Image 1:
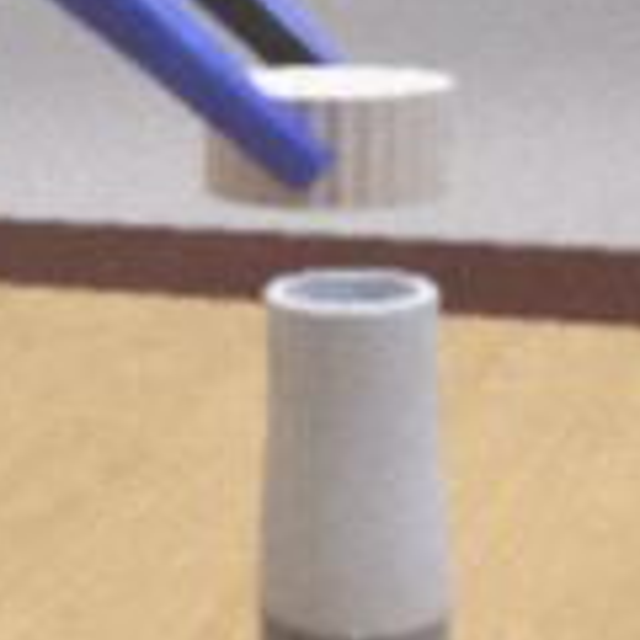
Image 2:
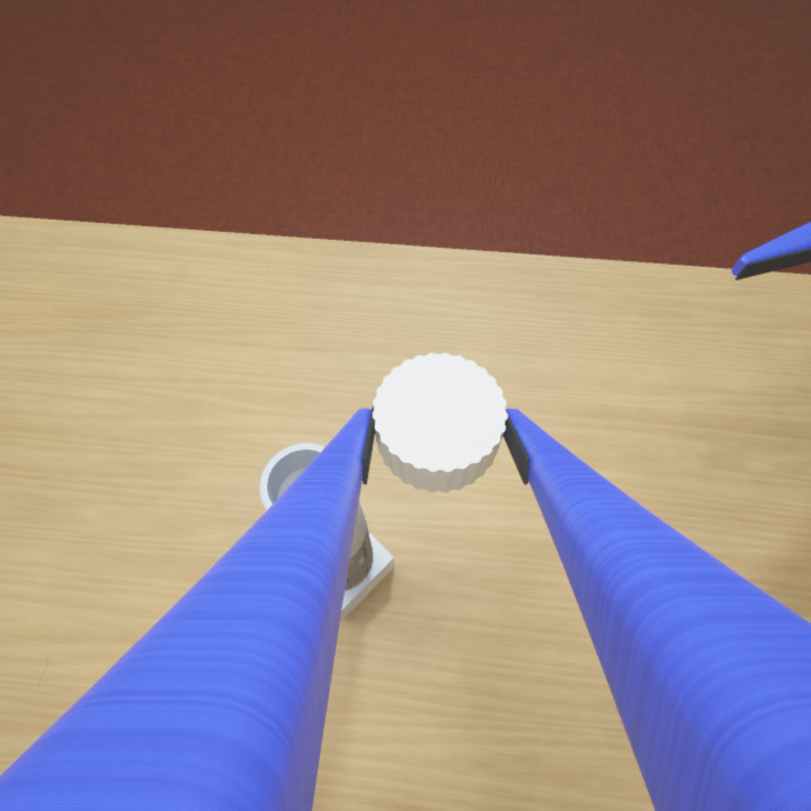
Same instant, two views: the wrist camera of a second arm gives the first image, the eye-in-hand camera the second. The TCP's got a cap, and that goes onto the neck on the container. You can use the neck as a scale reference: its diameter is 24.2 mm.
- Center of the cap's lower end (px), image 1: x=327, y=190
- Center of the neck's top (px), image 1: x=350, y=289
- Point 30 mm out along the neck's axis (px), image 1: x=348, y=80
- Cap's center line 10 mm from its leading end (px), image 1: x=328, y=108
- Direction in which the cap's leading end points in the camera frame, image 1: [0.02, 0.98, 0.20]
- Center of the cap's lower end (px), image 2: x=437, y=434
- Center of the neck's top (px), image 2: x=303, y=482
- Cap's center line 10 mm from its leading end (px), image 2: x=439, y=415
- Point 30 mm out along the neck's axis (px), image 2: x=280, y=438
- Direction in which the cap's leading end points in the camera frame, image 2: [0.02, 0.48, 0.88]
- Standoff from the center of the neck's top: 20.7 mm
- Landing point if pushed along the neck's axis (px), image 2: x=434, y=465
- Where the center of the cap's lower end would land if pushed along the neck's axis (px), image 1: x=329, y=354
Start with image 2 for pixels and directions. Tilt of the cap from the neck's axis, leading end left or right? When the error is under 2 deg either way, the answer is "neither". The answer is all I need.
neither
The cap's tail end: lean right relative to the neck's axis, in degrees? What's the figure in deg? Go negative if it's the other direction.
-1
